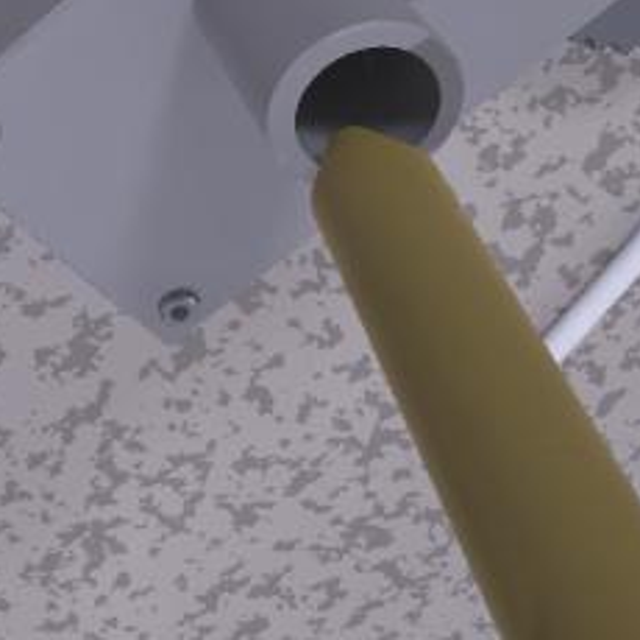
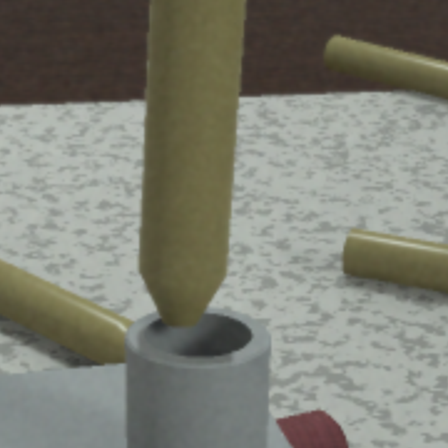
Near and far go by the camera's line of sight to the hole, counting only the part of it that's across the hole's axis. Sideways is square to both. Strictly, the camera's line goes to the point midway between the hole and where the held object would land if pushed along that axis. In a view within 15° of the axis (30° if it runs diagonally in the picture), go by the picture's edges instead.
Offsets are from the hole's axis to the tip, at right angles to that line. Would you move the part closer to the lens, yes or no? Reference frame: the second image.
Yes
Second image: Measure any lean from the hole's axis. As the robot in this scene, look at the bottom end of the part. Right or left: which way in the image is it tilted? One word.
left
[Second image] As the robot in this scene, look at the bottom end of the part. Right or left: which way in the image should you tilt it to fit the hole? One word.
right
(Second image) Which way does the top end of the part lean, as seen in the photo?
Right
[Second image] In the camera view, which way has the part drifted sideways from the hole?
To the left
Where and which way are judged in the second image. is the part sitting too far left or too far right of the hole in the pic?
too far left
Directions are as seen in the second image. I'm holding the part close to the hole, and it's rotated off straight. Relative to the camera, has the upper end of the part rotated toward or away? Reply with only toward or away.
away
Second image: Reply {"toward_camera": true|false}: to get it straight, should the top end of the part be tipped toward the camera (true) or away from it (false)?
{"toward_camera": true}
